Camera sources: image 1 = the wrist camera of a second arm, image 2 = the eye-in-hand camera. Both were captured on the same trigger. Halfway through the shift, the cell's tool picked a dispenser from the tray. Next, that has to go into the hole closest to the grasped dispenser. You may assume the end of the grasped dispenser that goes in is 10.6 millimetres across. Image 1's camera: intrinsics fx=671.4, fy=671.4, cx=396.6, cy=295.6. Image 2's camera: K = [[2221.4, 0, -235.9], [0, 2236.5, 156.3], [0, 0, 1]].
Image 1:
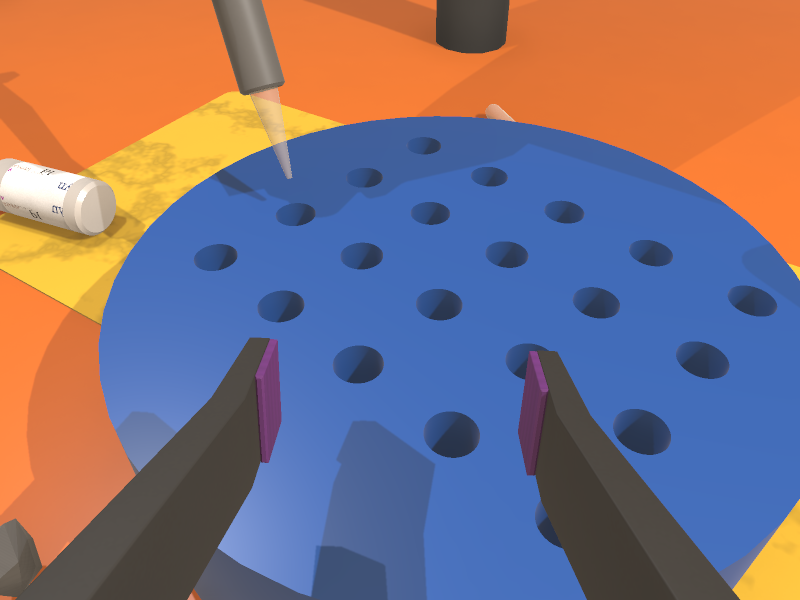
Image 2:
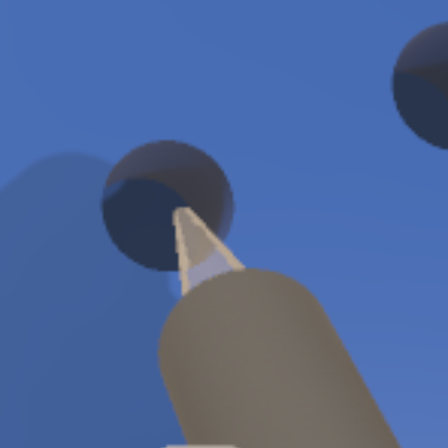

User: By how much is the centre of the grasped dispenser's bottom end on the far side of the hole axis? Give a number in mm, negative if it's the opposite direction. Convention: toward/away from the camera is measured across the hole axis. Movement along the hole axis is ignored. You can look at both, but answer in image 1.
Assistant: +3
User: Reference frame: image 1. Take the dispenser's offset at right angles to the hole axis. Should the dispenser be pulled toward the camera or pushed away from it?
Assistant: pulled
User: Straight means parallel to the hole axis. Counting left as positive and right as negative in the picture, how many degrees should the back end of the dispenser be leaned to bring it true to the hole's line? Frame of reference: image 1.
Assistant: -10°
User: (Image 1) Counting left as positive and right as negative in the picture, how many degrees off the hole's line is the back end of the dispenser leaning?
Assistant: 10°
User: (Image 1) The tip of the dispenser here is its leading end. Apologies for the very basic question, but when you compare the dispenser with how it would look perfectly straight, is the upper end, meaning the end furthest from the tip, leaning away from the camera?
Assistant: Yes
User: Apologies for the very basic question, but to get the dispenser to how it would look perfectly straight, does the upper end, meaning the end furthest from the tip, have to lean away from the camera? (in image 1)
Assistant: No
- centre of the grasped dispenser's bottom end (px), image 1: (289, 178)
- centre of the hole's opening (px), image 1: (295, 214)
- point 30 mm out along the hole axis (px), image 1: (287, 145)
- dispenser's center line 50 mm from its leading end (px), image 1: (249, 41)
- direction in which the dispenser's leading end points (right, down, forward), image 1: [0.25, 0.93, 0.27]
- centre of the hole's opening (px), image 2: (167, 205)
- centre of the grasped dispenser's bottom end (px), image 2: (183, 215)
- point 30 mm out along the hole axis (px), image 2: (200, 170)
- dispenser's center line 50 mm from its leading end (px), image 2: (280, 425)
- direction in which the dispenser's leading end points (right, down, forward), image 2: [0.00, -0.35, 0.94]
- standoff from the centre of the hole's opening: 15 mm
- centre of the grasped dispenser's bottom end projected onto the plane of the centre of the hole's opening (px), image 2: (168, 230)
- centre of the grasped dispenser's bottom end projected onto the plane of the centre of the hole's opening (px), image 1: (293, 210)
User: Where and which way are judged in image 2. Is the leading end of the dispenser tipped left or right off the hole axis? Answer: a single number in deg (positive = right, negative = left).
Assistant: -3
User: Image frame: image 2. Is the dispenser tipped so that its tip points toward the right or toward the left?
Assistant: Its tip points toward the left.
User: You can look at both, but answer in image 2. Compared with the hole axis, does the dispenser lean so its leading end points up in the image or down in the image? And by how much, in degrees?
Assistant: up, 29°
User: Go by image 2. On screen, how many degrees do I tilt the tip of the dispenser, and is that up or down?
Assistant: 29°, down
